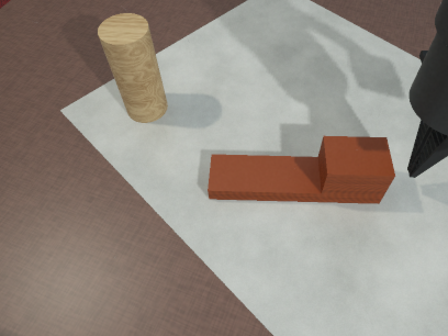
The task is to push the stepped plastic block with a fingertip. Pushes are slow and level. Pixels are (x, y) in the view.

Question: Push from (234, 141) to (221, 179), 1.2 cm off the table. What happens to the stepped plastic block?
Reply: It slides, and turns counterclockwise by about 15° (seen from above).
